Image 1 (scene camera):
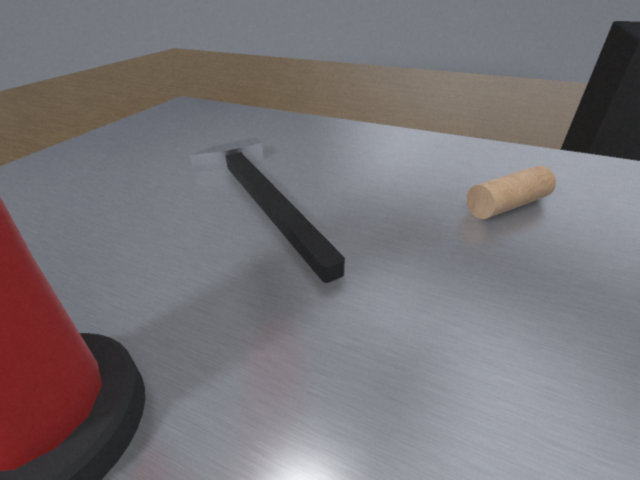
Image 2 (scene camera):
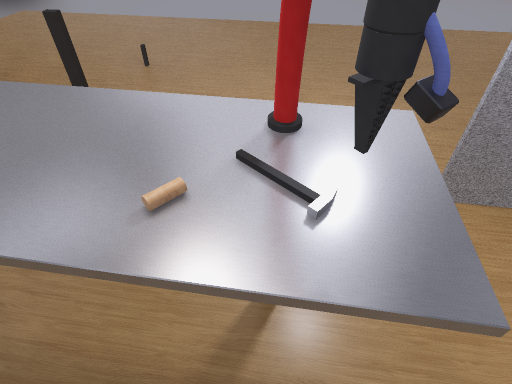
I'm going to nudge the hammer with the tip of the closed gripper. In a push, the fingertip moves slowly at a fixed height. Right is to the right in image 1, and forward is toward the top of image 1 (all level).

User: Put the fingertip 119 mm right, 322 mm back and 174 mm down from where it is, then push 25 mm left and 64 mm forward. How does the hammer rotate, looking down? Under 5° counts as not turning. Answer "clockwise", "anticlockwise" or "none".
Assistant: none
